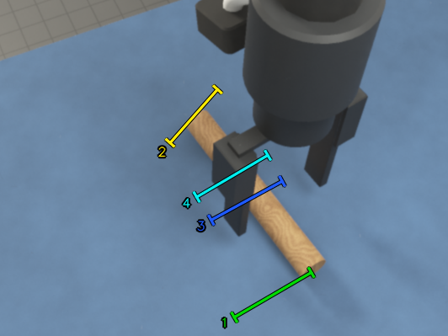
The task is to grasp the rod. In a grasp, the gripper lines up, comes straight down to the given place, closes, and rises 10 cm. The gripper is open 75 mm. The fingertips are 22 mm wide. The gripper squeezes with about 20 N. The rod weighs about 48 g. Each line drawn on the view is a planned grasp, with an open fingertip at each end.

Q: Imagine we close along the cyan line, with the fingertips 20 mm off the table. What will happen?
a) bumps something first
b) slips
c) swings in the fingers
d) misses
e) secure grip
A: b
